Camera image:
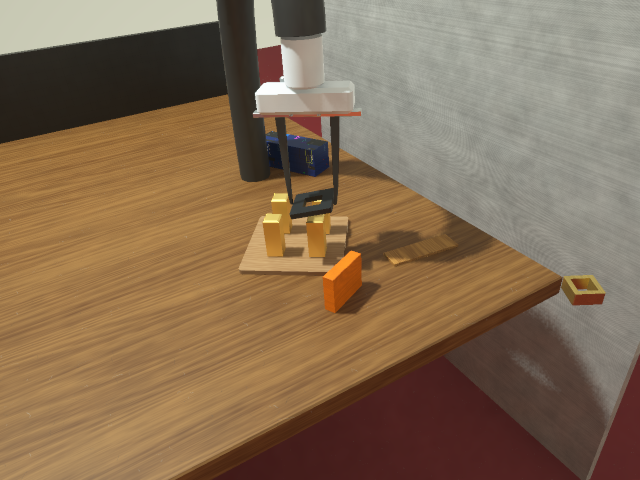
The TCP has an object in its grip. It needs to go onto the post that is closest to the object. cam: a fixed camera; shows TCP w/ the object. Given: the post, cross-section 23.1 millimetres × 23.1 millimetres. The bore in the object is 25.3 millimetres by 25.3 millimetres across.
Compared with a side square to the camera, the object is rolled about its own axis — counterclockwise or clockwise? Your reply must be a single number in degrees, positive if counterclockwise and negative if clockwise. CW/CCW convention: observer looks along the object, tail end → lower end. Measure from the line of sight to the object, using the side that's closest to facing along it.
-16
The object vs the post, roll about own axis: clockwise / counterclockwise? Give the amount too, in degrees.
1 degree clockwise
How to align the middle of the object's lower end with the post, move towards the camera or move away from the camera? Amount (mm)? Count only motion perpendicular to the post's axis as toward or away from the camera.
Unclear from this view: probably between 5.0 mm towards and 6.0 mm away. I'd look again from closer, or from another side.
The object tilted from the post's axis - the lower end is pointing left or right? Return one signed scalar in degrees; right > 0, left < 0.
11
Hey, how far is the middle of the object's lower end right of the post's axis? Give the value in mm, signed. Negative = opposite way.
-0.4
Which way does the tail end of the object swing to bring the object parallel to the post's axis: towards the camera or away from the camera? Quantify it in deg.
2 degrees towards
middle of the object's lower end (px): [314, 205]
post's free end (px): [315, 217]
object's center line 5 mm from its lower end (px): [313, 202]
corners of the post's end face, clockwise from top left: [309, 213], [322, 213], [321, 221], [307, 220]
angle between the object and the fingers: 12 degrees
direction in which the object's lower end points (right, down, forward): [0.26, 0.82, 0.50]
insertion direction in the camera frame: [0.06, 0.84, 0.54]
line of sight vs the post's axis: 60 degrees
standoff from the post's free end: 20.9 mm
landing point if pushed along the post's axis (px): [315, 218]
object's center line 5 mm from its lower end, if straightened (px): [313, 202]
